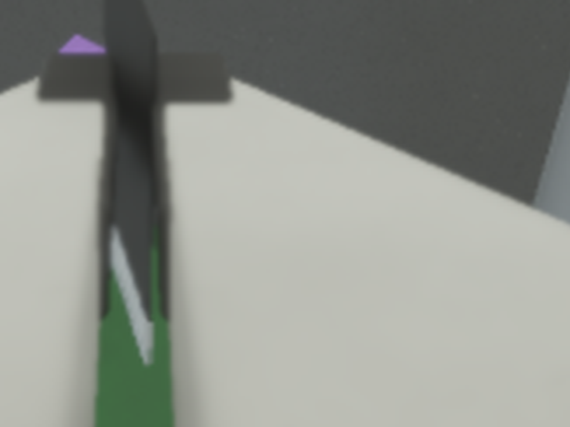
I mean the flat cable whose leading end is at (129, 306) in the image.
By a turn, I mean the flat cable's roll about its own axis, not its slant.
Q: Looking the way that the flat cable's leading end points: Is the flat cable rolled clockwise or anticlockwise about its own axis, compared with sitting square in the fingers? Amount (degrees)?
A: Anticlockwise, 16.2°
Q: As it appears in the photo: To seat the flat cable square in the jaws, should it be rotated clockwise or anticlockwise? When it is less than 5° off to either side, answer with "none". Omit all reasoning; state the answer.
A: Clockwise
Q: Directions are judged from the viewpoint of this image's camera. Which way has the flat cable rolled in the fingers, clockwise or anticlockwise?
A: Anticlockwise
